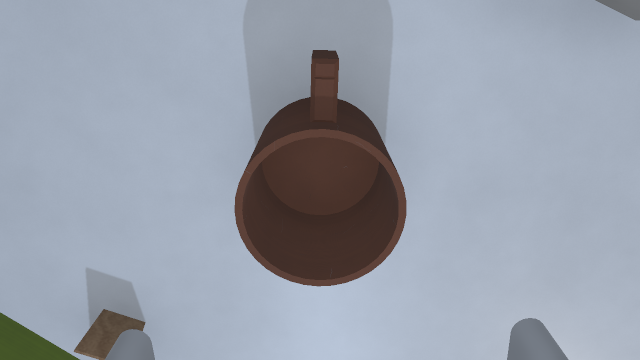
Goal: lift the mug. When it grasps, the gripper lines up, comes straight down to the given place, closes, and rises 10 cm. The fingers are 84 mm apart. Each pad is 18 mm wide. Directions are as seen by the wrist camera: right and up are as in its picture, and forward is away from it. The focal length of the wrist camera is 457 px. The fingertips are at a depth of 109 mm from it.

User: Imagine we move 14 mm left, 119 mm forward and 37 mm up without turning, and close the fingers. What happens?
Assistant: A finger hits the mug on the way in.

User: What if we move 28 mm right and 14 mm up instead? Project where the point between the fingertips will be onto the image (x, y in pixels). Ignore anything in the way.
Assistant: [446, 295]

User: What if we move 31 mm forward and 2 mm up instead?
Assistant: [330, 308]

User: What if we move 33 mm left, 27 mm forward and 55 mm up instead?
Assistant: [219, 134]

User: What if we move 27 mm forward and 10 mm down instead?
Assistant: [328, 351]
